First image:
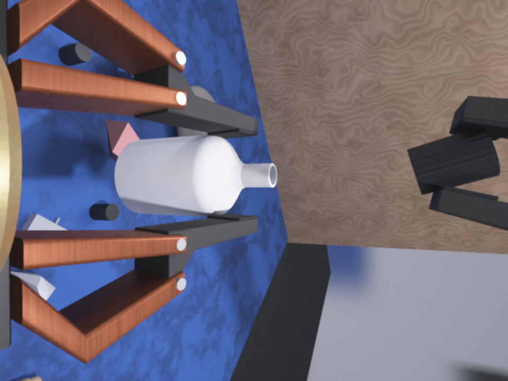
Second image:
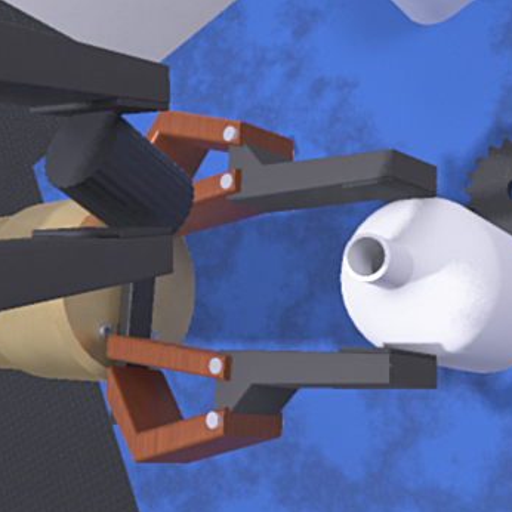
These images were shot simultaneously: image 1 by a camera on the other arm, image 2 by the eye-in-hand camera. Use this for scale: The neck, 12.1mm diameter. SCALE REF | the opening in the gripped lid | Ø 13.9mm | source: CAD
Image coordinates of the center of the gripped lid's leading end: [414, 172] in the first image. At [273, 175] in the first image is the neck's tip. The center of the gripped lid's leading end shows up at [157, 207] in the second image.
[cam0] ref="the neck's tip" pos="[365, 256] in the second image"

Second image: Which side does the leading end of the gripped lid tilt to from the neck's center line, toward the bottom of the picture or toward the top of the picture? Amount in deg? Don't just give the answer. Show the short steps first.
Leading end at [157, 207]
20 mm back along its center line: [95, 156]
If it were straight, that would be at [92, 185]
The difference has a component of 28.0 px toward the top of the picture
At about 5.39 px/mm, that's 28.0 / 5.39 = 5.2 mm
Its tail end leans asin(5.2 / 20) = 15° that way, so its leading end points toward the bottom of the picture
=> 15 degrees down
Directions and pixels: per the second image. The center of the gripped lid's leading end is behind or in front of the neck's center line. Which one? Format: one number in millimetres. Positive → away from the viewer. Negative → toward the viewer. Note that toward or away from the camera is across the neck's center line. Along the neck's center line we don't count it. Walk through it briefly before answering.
The second image: leading end at [157, 207], neck at [365, 256]
The first image: leading end at [414, 172], neck at [273, 175]
Let g be the gap along the axis, d the offset away from the second image's camera, and s the offset downward in the second image
s ≈ 5.4 mm
In the second image it looks 41.3 mm out along the axis: 0.44 g + 0.9 d - 0.02 s = 41.3
In the first image it looks 53.2 mm out along the axis: 0.94 g - 0.33 d - 0.13 s = 53.2
Solving: g = 62.7 mm, d = 15.3 mm
=> 15.3
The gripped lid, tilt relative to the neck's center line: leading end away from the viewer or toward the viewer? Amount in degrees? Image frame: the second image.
8 degrees toward
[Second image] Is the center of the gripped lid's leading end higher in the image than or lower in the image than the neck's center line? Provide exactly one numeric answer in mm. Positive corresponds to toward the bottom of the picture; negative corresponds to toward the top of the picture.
5.4
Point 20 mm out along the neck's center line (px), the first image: [312, 174]
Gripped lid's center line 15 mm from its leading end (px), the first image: [459, 159]
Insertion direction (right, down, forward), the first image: [-0.91, -0.01, 0.41]
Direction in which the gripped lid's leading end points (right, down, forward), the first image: [-0.86, 0.28, 0.43]
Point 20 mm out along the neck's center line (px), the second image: [328, 242]
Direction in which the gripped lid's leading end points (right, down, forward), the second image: [0.59, 0.50, 0.63]
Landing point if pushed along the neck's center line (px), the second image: [306, 258]
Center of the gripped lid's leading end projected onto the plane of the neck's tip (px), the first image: [260, 174]
